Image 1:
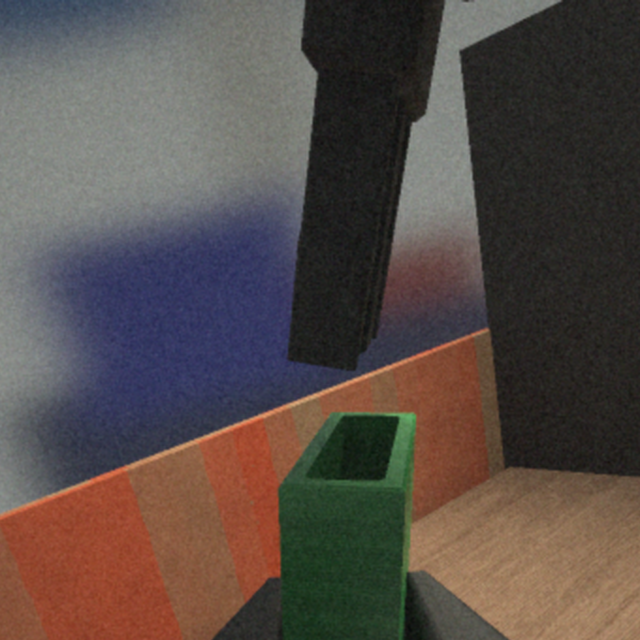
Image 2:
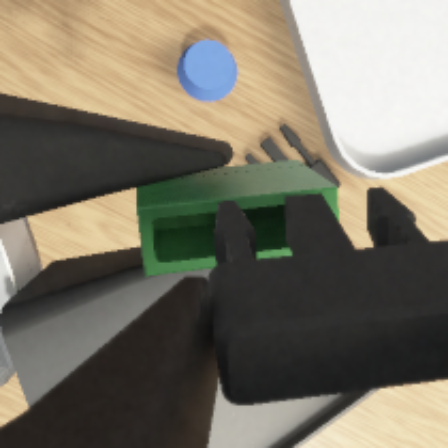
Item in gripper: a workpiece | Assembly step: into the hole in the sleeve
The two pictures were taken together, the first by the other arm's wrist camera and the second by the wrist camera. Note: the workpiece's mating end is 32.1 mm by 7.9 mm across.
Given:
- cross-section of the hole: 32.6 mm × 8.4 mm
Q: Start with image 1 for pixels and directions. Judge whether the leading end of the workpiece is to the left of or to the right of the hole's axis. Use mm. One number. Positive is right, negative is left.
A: -2.9
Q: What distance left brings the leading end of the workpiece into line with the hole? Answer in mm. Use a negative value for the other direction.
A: -2.9
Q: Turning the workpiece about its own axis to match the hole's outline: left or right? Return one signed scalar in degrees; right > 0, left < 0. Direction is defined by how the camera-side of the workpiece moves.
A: 0
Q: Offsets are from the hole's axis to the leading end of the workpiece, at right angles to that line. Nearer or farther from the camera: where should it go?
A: nearer
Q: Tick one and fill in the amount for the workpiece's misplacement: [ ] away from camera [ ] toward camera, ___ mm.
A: Away from camera, 10.0 mm
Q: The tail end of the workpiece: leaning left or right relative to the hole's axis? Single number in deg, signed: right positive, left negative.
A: 8
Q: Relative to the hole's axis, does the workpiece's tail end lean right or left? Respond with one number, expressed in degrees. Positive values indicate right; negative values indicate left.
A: 8
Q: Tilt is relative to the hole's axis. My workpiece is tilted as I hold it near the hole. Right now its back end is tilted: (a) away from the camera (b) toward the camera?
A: b
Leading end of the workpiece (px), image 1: [338, 346]
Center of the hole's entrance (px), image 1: [359, 442]
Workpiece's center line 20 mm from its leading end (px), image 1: [362, 172]
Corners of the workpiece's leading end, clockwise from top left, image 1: [285, 360], [325, 328], [377, 336], [354, 371]
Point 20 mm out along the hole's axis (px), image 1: [362, 266]
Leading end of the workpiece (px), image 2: [303, 215]
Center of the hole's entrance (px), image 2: [242, 231]
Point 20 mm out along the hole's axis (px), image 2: [258, 259]
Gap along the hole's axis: 10.3 mm
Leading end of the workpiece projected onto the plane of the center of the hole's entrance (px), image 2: [291, 204]
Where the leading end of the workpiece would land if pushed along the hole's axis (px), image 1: [337, 424]
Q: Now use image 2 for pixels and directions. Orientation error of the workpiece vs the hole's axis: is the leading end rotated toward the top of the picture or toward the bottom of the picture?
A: Up
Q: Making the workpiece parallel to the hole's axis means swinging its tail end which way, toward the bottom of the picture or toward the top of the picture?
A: Up
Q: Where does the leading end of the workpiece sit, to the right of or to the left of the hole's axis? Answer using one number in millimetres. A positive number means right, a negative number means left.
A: 9.3
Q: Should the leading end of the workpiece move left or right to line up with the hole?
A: Left
